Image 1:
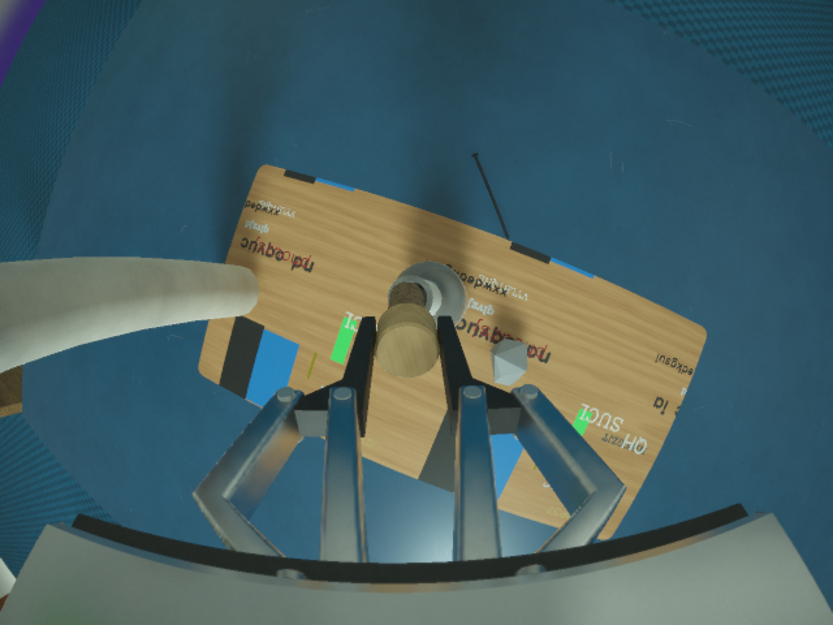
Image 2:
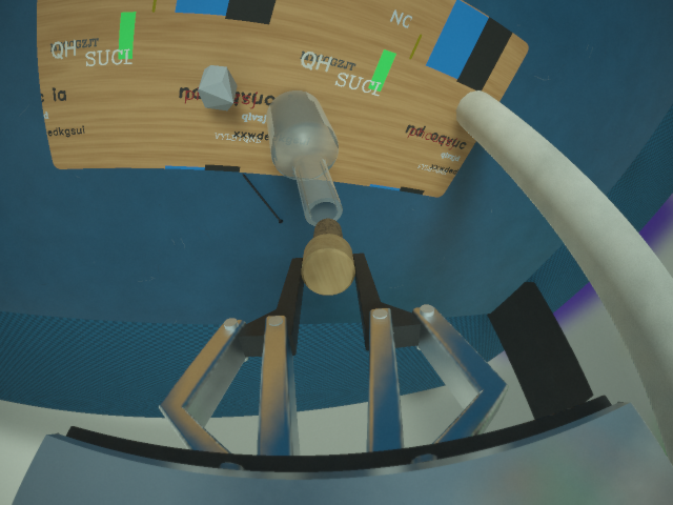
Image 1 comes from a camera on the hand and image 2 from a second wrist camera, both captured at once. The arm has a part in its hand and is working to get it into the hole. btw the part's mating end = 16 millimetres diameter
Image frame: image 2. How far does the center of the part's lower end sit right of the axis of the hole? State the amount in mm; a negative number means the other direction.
-0.8
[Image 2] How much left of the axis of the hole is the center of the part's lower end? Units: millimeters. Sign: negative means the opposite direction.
0.8
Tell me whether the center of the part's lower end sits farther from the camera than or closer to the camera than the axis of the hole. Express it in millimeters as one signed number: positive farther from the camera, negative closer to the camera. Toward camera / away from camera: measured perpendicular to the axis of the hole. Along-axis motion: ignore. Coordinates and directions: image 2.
0.1
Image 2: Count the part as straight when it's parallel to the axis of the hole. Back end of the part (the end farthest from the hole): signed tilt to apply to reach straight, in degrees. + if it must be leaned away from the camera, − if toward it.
26°
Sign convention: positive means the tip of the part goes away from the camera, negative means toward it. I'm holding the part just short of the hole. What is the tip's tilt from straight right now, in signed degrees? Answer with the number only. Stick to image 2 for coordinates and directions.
26
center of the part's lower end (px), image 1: (406, 297)
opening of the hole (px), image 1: (410, 298)
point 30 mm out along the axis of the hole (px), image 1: (398, 297)
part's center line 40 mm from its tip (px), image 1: (406, 342)
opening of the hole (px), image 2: (323, 212)
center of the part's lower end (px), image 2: (327, 231)
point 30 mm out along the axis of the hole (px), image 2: (335, 251)
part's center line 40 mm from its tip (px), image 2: (328, 265)
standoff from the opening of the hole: 14.6 mm
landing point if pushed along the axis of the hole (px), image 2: (322, 213)
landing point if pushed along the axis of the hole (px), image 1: (411, 297)
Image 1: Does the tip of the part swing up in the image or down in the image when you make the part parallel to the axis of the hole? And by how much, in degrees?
down, 24°
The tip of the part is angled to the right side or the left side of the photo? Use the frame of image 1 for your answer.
It is angled to the left side.
